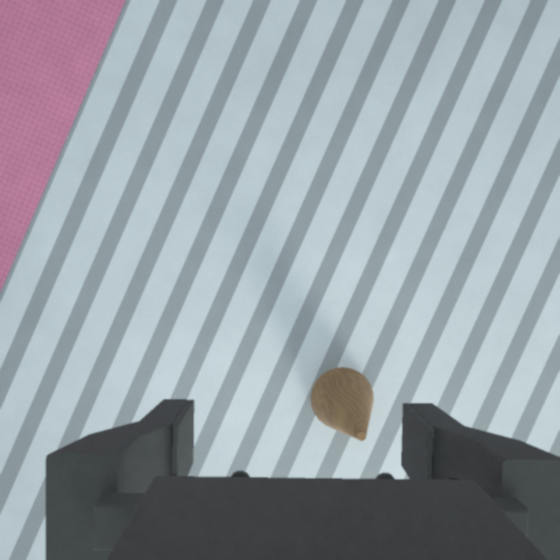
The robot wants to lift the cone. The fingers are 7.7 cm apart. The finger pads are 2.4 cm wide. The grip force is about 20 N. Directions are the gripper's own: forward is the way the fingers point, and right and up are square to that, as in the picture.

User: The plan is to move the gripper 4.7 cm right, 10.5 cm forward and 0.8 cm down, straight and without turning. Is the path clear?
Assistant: Yes

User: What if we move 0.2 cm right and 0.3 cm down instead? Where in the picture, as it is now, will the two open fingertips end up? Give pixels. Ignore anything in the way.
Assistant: (200, 438) and (407, 441)

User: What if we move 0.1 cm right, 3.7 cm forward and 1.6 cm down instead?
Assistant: (210, 434) and (378, 437)

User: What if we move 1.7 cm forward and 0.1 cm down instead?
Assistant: (202, 417) and (388, 420)

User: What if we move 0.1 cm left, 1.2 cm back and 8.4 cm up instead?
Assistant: (187, 198) and (414, 203)

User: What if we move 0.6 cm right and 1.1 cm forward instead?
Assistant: (215, 421) and (409, 423)

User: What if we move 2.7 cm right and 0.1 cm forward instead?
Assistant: (268, 431) and (473, 434)

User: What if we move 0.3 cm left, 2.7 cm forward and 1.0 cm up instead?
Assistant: (198, 384) and (376, 386)
